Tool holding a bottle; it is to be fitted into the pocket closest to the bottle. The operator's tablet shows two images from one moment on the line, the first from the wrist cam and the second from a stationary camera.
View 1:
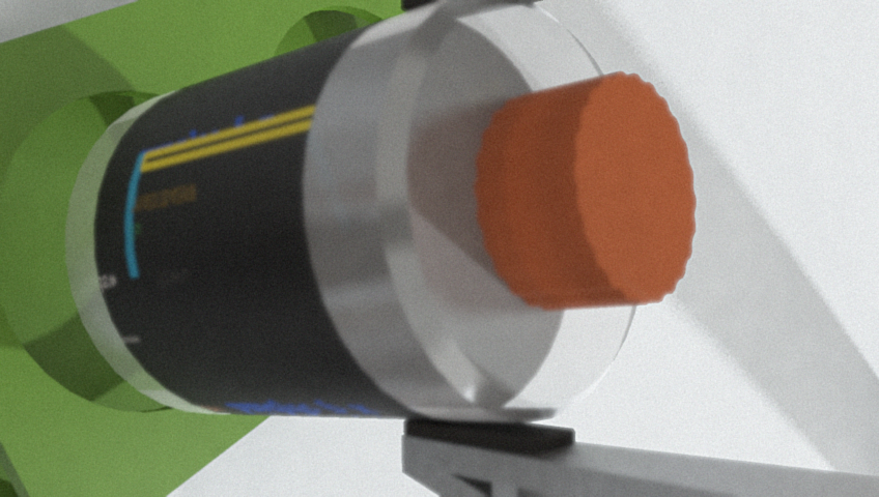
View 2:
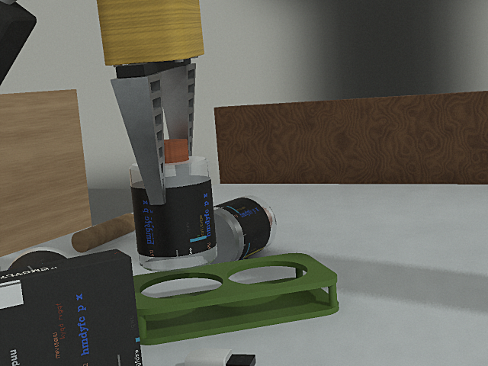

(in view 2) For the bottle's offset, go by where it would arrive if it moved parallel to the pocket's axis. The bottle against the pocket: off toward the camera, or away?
toward the camera

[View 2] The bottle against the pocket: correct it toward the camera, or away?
away
